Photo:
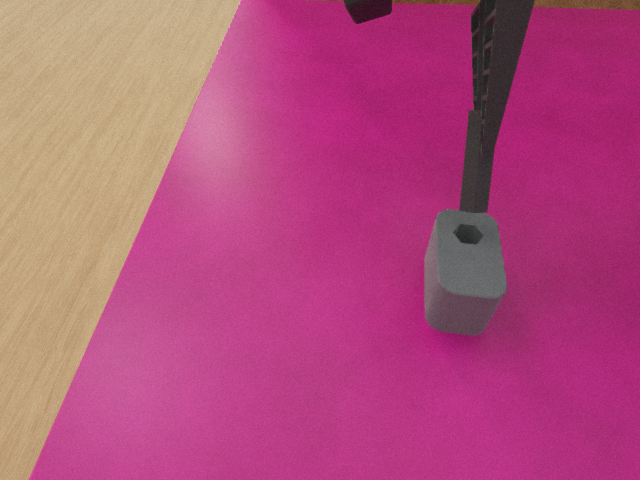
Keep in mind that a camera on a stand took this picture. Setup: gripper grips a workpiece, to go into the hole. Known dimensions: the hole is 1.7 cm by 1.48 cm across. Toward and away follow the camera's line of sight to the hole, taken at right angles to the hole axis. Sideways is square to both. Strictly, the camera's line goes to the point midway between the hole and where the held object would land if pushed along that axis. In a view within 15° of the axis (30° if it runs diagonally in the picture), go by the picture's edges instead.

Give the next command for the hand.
Tilt the workpiece's tail end 14 deg right and 29 deg toward the camera, pivoting on its lower end. Turn it 21 deg clockwise, as seen from its tail end. Shift the workpiece 2.1 mm right and 5.1 mm toward the camera. Then push it straight in.
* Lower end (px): (473, 209)
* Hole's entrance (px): (468, 234)
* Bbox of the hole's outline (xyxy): [453, 224, 482, 244]
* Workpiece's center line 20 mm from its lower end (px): (476, 173)
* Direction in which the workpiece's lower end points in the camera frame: [0.00, 0.96, 0.29]

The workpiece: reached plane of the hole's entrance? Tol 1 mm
No
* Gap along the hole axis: 13.9 mm
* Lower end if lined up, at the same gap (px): (474, 216)
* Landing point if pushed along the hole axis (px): (466, 227)
